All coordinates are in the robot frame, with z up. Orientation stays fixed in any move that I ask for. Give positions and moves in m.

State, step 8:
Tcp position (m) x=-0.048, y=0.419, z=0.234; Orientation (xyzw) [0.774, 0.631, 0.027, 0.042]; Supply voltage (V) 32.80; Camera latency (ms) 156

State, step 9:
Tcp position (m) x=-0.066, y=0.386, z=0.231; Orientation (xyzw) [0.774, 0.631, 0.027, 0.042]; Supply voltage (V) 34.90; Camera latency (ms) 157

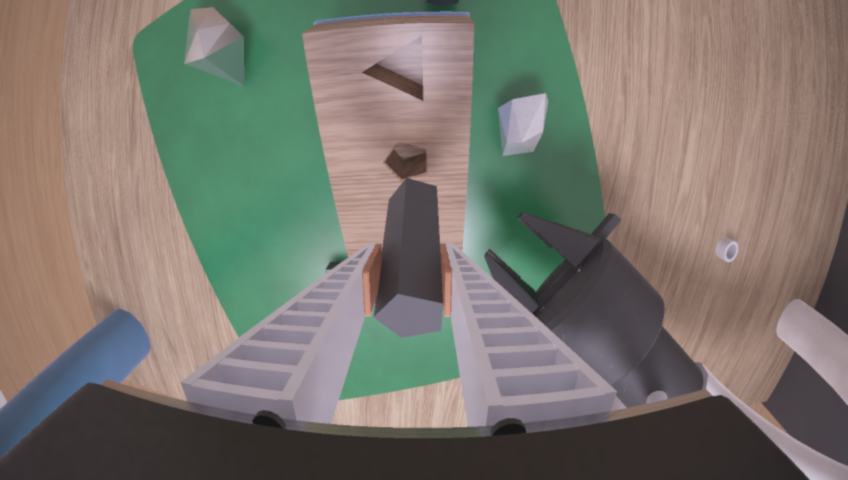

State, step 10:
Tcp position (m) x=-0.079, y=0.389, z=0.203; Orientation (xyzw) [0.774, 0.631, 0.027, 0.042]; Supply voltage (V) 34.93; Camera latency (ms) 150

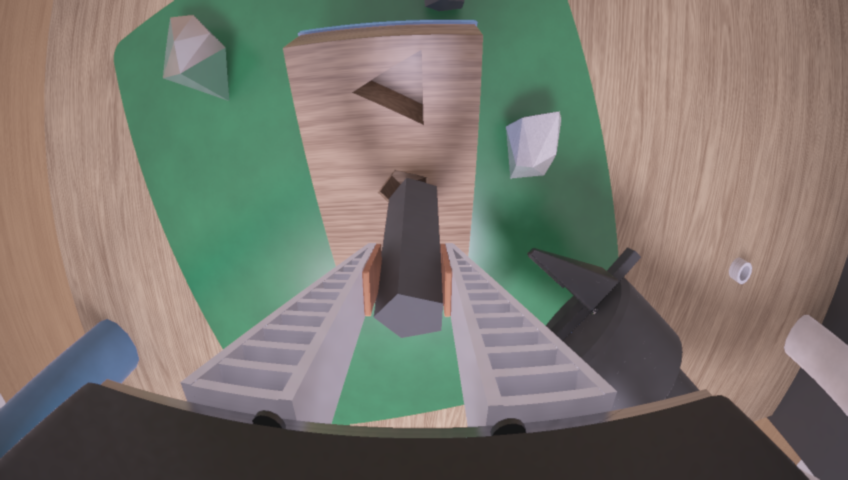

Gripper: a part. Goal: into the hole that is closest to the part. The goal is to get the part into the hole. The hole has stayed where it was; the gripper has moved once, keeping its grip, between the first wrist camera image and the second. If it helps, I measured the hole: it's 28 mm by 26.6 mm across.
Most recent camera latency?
150 ms

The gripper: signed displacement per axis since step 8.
x=-0.031, y=-0.030, z=-0.031

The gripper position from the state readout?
x=-0.079, y=0.389, z=0.203
